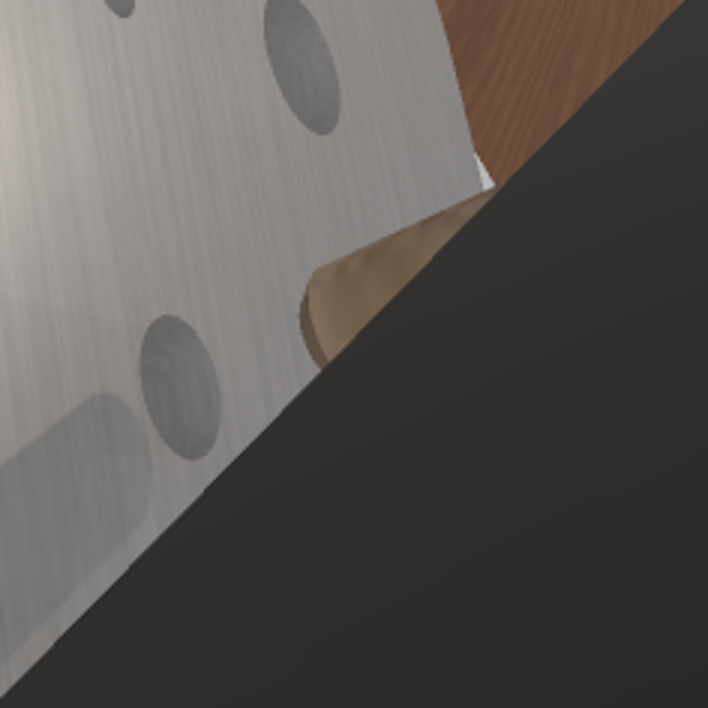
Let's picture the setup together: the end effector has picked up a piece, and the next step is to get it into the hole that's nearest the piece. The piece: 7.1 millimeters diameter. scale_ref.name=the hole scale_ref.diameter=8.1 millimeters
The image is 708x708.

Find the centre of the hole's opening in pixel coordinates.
(181, 386)
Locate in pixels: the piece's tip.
(320, 335)
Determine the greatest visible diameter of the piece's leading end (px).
81 px
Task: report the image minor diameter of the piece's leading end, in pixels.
33 px
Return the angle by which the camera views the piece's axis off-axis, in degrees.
68 deg
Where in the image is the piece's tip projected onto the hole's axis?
(314, 335)
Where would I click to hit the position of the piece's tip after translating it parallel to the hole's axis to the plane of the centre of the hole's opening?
(188, 386)
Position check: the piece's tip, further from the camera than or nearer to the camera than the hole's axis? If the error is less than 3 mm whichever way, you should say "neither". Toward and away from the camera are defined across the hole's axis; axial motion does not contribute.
neither
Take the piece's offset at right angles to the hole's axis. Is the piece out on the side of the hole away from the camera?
Yes
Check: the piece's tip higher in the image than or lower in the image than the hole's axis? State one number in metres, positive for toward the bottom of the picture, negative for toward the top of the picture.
0.0001
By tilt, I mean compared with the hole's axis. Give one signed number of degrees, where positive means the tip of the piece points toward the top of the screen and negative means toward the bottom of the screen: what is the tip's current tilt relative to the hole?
-4
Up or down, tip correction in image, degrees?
Up 4°
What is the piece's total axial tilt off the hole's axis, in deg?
4 deg
